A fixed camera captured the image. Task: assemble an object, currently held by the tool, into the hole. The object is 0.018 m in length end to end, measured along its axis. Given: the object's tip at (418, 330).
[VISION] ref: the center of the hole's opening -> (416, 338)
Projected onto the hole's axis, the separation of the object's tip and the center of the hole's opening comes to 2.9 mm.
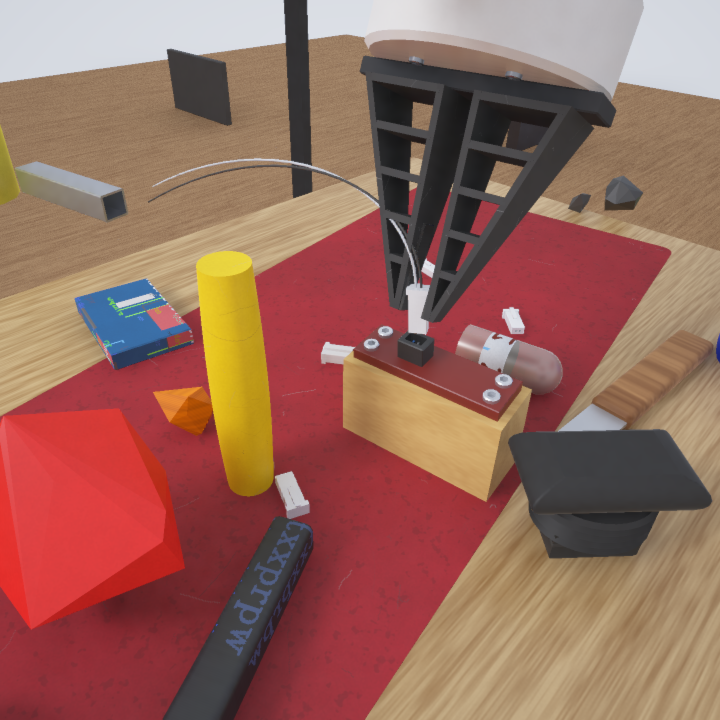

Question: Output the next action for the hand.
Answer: Tilt the object's rear end 6.6° to the near side, pivoting on its tip. Twist it 21.5° clockwise, as seen from its rear end. Move the object 0.8 mm left and 1.3 mm to the near side. Then slide it straight in.
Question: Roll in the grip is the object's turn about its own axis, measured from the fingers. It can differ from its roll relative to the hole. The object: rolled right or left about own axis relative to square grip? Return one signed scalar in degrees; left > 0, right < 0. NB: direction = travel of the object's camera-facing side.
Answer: -21.3
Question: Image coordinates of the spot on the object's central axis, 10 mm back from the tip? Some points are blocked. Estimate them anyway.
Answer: (418, 307)
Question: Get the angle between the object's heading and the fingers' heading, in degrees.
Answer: 23.6
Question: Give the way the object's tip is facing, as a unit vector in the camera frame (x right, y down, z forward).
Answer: [0.05, 0.84, 0.54]
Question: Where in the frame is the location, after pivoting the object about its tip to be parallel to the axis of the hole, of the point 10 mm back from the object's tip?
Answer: (419, 309)
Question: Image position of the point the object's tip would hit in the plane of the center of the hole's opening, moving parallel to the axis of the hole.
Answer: (418, 336)
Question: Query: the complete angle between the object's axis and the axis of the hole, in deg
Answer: 6.9
